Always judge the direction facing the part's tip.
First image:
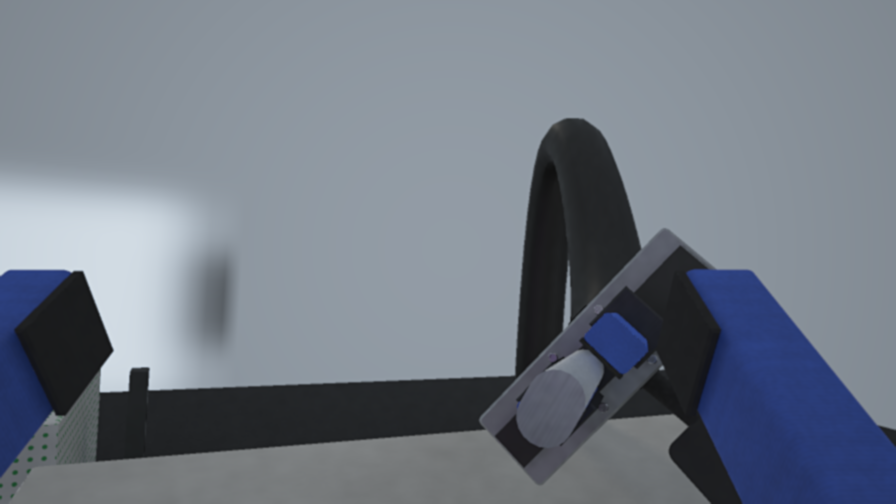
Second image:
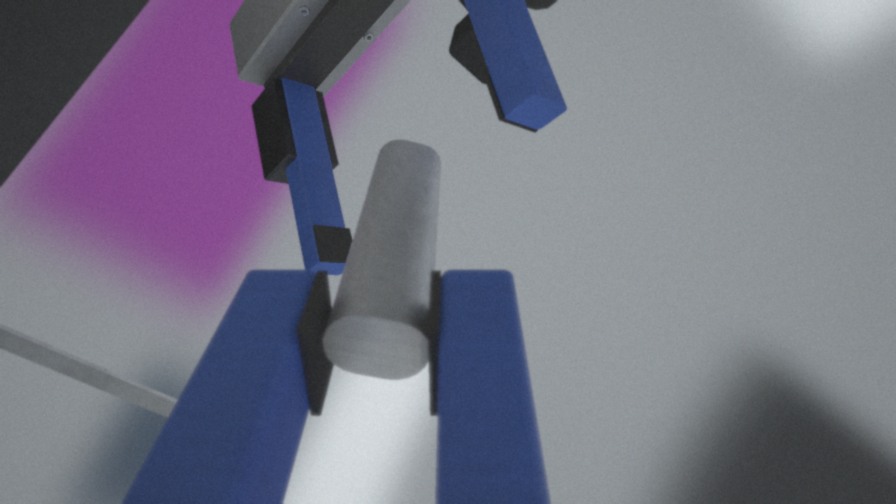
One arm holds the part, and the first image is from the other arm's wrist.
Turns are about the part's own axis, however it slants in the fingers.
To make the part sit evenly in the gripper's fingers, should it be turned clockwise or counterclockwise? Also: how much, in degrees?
14 degrees clockwise
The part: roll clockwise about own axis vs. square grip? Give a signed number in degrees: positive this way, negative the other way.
-14
